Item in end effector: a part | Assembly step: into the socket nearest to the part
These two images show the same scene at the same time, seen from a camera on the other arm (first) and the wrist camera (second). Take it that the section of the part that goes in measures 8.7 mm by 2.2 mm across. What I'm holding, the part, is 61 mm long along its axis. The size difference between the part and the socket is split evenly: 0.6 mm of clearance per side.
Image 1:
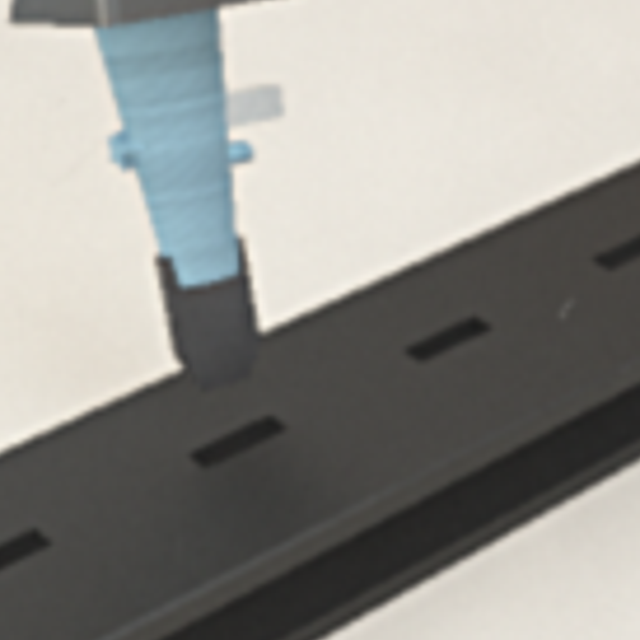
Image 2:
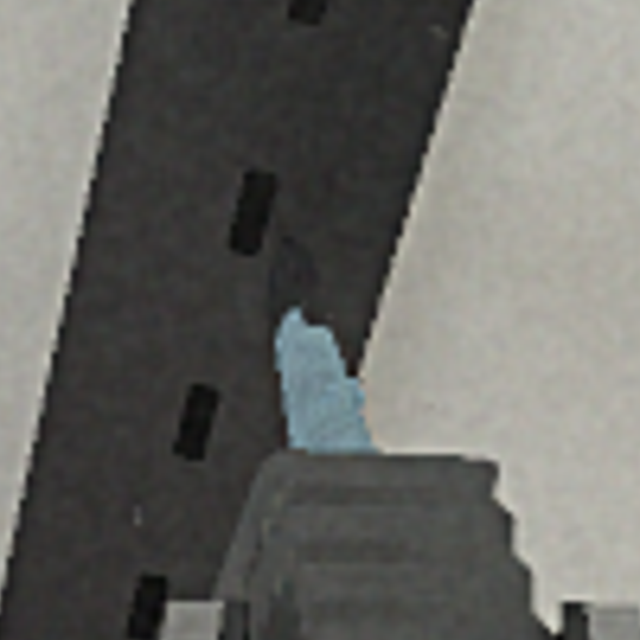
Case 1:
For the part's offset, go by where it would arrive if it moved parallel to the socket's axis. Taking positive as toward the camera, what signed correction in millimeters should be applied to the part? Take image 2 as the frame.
+1.8 mm
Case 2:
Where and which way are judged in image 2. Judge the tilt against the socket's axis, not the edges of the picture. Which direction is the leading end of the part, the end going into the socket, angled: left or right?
left
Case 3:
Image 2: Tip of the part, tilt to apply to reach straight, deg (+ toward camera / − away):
-10°
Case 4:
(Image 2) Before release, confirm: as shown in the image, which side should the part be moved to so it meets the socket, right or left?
Left
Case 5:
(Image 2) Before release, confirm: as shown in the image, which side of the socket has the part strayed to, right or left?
Right
